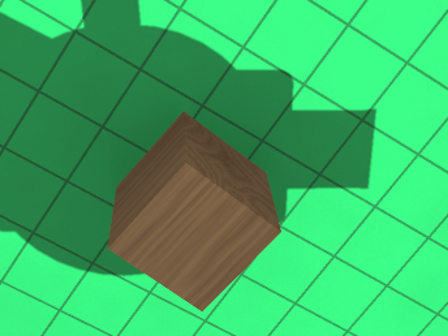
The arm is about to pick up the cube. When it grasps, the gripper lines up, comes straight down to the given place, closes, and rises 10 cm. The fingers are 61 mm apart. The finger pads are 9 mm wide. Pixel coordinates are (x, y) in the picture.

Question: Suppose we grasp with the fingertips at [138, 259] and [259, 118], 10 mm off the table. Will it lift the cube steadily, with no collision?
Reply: Yes.
